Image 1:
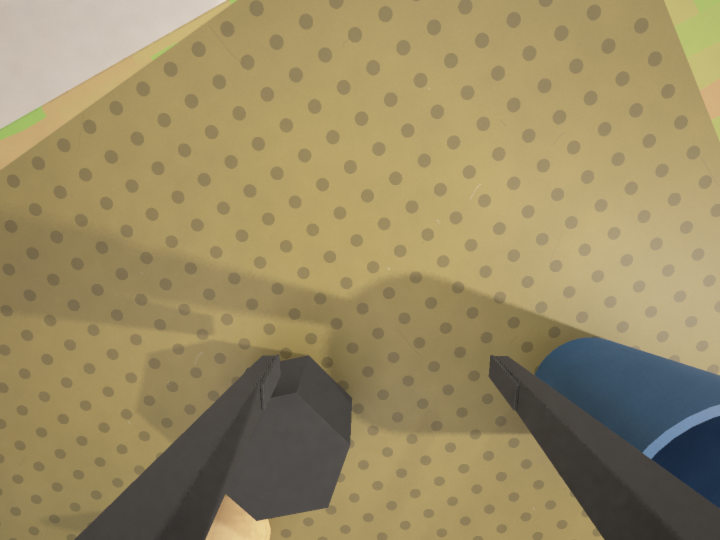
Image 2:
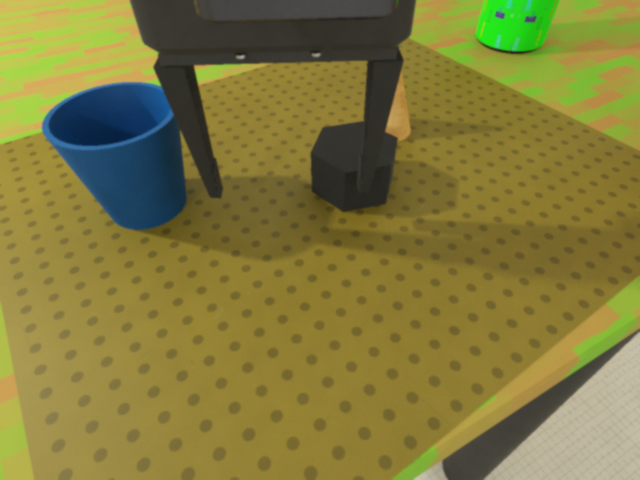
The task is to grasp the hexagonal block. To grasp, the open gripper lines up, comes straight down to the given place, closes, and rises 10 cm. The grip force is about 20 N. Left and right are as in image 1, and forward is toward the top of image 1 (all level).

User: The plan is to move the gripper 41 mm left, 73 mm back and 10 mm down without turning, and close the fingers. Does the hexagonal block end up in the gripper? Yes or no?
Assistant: No

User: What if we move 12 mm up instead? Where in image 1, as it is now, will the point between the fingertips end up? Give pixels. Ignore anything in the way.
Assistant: (386, 380)

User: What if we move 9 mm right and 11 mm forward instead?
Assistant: (406, 338)

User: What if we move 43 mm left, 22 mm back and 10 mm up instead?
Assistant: (274, 429)
